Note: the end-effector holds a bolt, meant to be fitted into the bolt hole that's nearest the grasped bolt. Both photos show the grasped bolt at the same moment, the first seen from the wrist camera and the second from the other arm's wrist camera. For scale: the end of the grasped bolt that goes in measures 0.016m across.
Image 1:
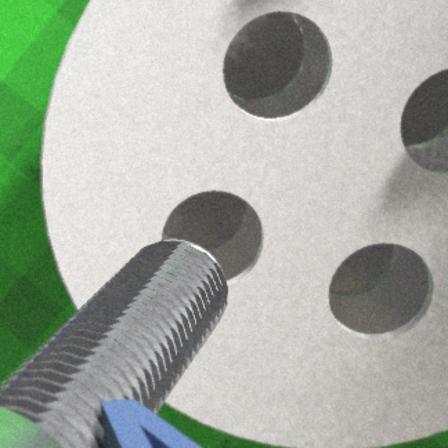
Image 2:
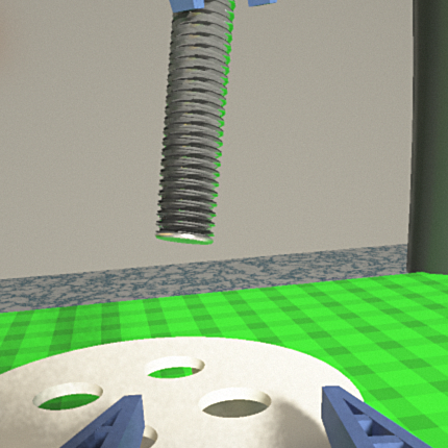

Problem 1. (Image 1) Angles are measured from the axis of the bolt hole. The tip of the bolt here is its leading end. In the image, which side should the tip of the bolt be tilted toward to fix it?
Left
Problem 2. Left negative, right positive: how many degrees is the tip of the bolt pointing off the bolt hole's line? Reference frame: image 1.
16.7°
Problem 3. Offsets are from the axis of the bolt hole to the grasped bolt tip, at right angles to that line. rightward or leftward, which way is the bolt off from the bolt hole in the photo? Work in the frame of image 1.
leftward
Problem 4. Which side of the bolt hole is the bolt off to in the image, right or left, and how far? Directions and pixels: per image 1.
Left, 7.6 mm
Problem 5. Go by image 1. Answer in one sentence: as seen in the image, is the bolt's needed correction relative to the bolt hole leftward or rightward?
Its needed correction is rightward.
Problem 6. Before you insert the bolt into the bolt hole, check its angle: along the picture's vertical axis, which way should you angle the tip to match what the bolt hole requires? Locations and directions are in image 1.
Down
